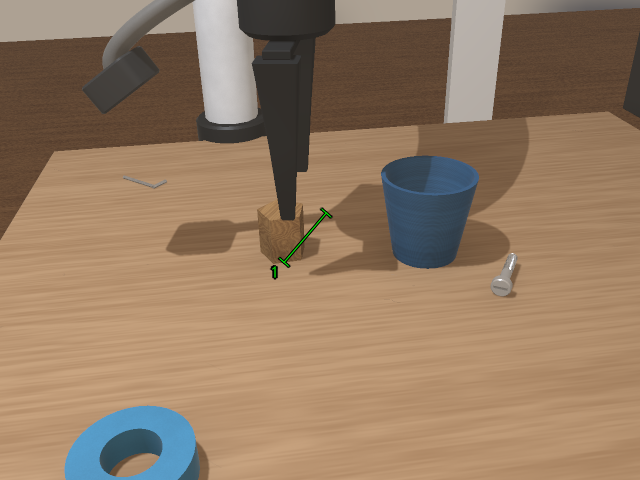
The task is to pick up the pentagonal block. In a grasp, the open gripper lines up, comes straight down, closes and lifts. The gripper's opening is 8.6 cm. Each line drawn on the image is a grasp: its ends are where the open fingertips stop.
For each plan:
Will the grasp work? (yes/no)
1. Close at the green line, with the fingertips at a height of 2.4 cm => no
